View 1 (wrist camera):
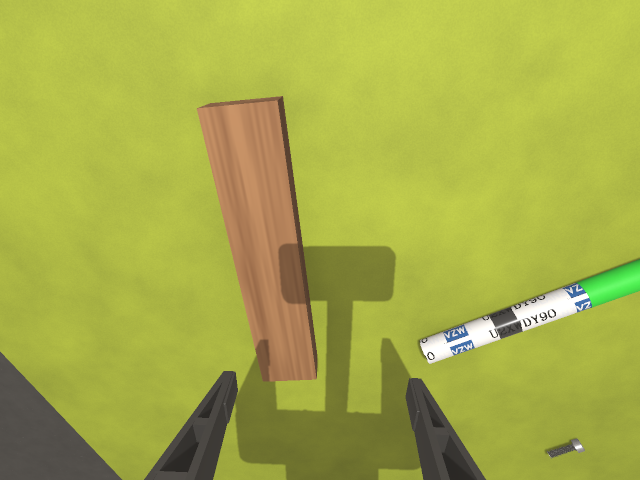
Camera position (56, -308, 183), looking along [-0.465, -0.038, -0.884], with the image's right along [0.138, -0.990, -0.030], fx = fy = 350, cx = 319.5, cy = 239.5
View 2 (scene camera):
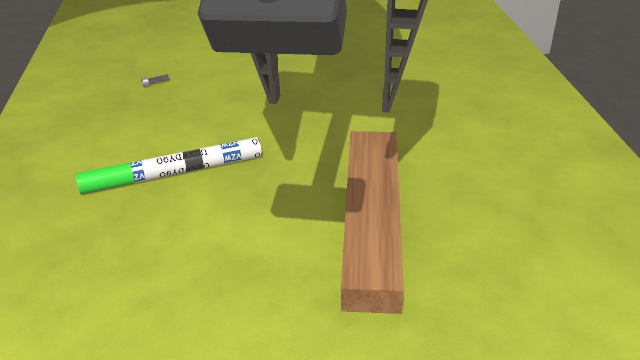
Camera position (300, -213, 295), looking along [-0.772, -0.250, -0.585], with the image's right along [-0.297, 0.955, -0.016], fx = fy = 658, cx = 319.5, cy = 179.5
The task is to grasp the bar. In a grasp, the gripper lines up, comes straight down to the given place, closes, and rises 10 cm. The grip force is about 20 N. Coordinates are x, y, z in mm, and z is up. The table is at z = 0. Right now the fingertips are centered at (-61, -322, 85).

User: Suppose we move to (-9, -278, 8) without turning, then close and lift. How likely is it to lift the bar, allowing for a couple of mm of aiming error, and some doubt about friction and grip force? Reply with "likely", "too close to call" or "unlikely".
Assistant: likely

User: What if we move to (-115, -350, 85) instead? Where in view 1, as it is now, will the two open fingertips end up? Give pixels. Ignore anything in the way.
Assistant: (290, 465) and (434, 471)

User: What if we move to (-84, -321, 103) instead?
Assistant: (219, 460) and (395, 467)

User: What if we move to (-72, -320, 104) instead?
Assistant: (216, 444) and (401, 452)

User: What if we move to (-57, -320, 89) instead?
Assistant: (227, 382) and (405, 389)

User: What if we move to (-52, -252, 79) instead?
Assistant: (67, 334) and (237, 340)

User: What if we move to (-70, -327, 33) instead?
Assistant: (266, 316) and (392, 320)

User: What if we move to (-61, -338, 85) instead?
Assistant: (274, 385) and (444, 392)

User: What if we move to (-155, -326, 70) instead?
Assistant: (244, 474) and (365, 479)
